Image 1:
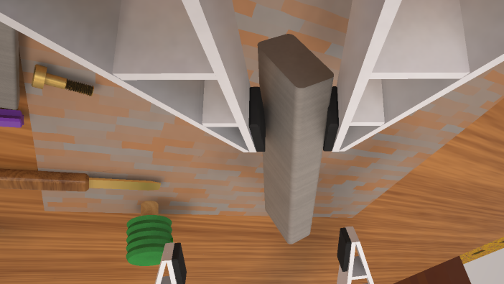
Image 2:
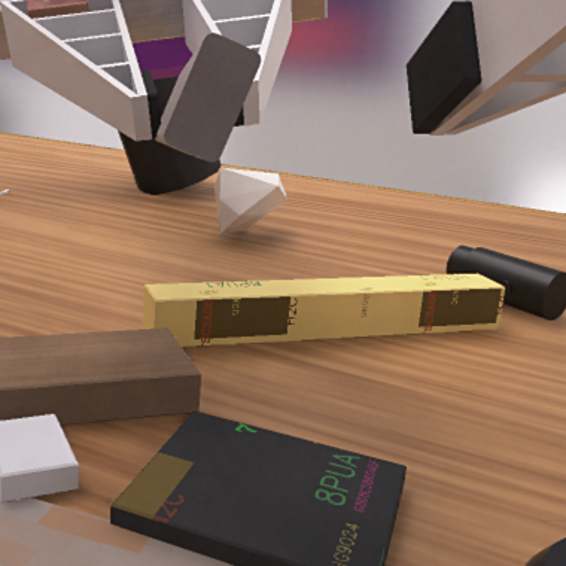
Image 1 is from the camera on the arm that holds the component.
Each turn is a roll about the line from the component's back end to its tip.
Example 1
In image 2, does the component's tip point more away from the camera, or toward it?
toward

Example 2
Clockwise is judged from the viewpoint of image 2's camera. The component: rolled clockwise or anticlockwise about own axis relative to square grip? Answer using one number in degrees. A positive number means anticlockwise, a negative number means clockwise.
-31.1
